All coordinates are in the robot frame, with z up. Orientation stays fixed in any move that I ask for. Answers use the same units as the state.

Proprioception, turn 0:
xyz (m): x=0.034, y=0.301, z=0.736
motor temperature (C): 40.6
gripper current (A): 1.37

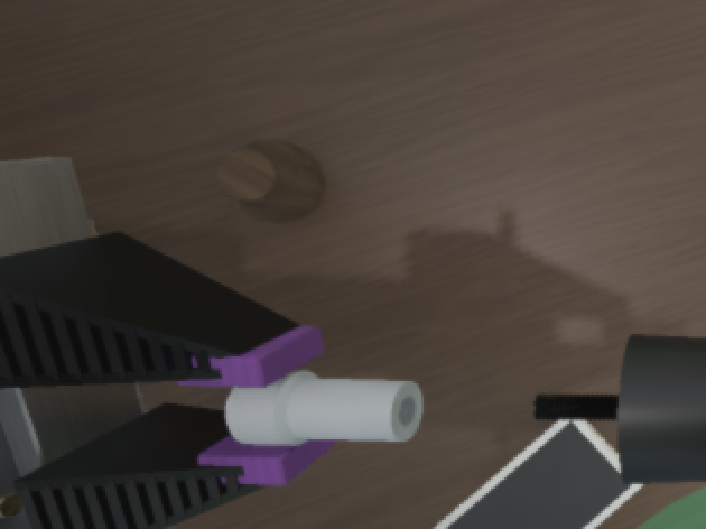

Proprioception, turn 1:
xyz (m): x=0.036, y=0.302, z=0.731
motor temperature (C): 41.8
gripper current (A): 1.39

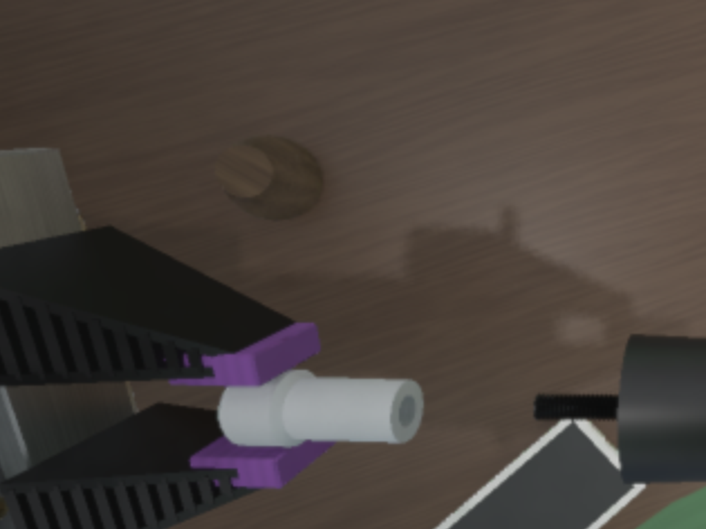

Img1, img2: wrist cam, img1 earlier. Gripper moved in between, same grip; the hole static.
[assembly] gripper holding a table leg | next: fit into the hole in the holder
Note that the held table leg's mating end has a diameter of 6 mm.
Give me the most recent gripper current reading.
1.39 A
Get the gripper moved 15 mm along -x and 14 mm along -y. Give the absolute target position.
x=0.021, y=0.288, z=0.731
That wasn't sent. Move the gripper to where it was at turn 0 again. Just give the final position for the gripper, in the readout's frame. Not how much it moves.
x=0.034, y=0.301, z=0.736
